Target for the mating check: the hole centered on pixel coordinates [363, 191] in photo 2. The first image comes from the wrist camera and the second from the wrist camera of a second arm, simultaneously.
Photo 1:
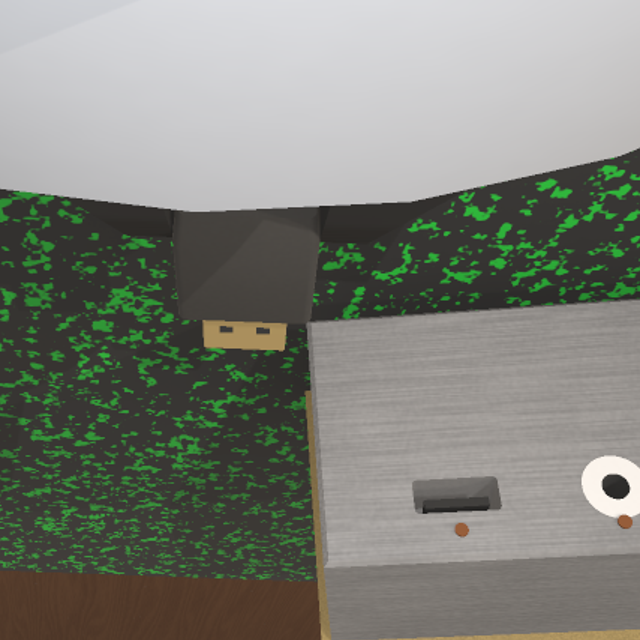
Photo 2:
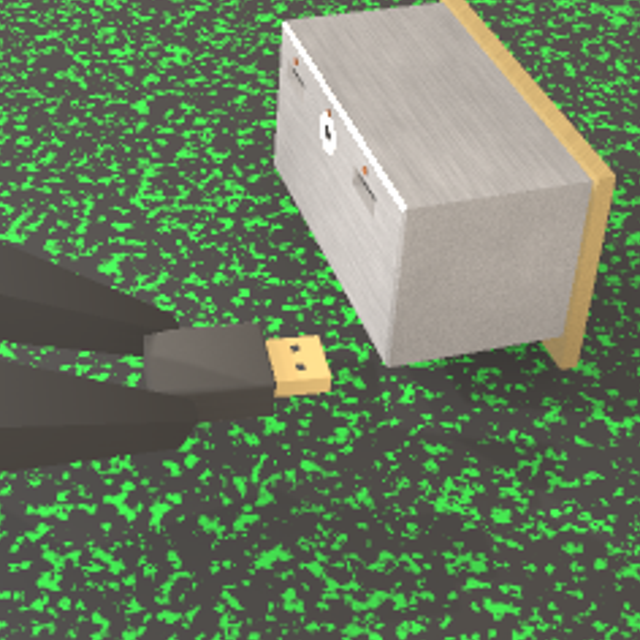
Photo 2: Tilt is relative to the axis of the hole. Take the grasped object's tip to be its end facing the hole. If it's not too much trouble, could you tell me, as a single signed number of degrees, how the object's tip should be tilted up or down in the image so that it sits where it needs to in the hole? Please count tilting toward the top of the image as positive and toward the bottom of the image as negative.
+4°
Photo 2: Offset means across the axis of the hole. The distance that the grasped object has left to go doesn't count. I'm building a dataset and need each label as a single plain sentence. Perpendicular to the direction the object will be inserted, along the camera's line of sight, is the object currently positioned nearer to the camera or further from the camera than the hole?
It is positioned nearer to the camera.
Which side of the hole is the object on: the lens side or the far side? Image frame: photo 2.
the lens side
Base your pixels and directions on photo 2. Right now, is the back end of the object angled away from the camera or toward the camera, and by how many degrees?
Away from the camera, 4 degrees
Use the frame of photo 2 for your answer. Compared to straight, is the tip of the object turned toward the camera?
Yes
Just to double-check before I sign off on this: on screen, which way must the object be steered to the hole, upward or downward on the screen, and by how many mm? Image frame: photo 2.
Upward, 33.9 mm
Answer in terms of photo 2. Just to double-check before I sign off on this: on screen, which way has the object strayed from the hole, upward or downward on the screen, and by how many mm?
Downward, 33.9 mm
